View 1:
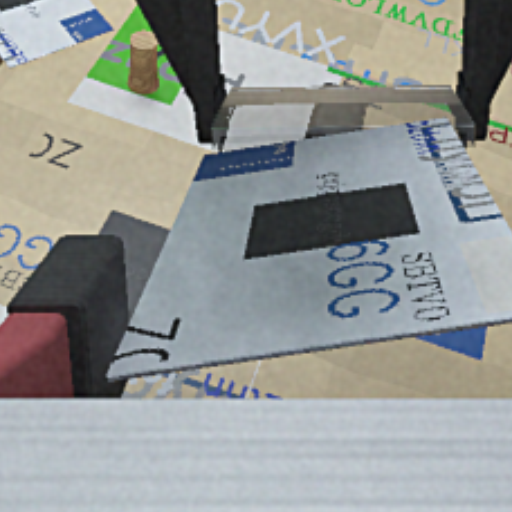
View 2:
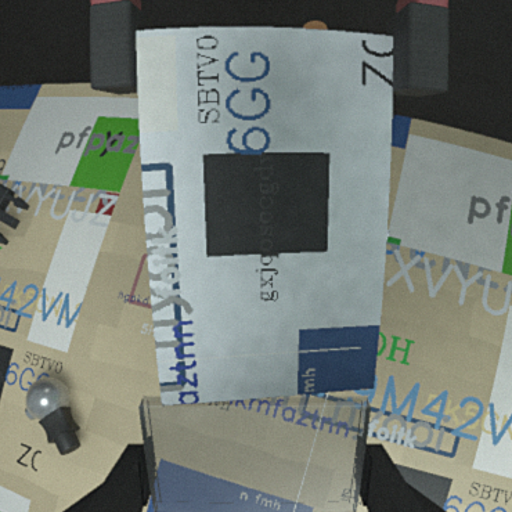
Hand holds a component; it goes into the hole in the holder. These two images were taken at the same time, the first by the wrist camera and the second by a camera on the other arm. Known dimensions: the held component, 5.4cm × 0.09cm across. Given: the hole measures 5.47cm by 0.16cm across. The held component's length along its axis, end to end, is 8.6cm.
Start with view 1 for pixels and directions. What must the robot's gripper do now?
Roll the component 8 degrees clockwise, as seen from its rear end. Move the component 4.0 mm to the right and 0.6 mm away from the viewer. Then guide it straight in.

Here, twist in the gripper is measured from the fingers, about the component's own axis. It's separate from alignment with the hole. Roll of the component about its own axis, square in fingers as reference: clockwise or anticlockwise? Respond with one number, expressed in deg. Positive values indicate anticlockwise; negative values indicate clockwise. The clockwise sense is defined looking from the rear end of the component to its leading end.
9
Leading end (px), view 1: (325, 137)
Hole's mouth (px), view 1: (343, 138)
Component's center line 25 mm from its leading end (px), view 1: (325, 175)
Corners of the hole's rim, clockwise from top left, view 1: (223, 136), (463, 133), (462, 139), (223, 142)
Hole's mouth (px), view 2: (254, 400)
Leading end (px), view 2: (270, 396)
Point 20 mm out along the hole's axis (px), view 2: (254, 326)
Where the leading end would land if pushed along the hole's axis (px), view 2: (270, 402)
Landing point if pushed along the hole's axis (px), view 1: (325, 135)
